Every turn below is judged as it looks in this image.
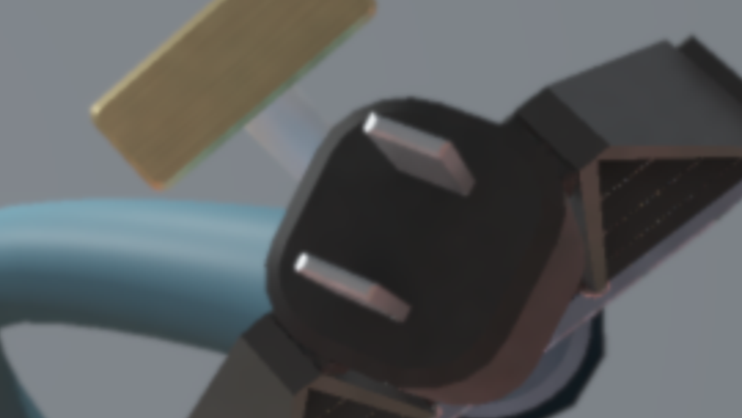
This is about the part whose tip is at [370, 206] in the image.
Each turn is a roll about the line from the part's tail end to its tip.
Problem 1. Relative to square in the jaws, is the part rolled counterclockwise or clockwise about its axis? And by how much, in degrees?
24° counterclockwise
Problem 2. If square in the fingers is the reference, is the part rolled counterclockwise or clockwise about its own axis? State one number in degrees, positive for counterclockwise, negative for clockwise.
24
